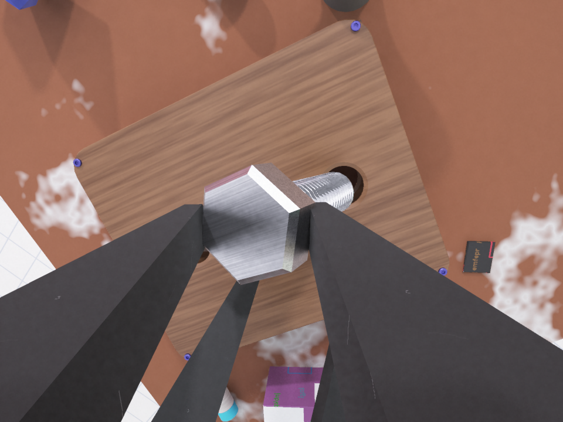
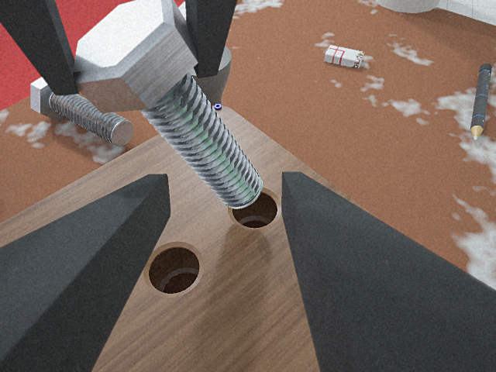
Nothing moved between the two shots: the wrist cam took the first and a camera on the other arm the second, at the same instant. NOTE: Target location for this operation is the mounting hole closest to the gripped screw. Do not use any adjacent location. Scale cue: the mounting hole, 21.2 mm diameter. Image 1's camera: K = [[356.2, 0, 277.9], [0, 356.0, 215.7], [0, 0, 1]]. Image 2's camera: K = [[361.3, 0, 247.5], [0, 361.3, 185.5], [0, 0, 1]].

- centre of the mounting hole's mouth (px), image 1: [343, 186]
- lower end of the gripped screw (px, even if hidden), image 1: [334, 192]
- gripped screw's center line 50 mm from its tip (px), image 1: [289, 210]
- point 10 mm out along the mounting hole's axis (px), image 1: [344, 190]
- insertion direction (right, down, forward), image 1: [0.09, -0.27, 0.96]
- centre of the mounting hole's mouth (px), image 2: [254, 207]
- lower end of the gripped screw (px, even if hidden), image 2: [242, 190]
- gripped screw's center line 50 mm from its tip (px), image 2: [180, 111]
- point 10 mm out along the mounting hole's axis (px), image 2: [254, 194]
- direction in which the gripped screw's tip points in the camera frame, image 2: [0.39, 0.52, 0.76]
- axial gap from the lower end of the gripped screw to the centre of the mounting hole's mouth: 15.3 mm
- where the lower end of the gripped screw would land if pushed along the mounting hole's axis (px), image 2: [243, 210]
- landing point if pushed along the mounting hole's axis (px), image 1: [332, 186]
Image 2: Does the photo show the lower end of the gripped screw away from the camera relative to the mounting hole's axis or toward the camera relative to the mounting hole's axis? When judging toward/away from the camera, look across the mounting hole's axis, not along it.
toward
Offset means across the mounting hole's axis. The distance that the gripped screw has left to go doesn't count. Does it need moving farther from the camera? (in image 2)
Yes.
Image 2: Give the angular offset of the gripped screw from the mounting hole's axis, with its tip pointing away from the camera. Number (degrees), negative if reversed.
3
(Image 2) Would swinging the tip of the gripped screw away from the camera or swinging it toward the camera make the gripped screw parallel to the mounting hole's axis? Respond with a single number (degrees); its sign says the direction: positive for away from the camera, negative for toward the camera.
-3
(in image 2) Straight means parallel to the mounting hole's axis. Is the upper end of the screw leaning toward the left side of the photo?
Yes
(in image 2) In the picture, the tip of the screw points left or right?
right
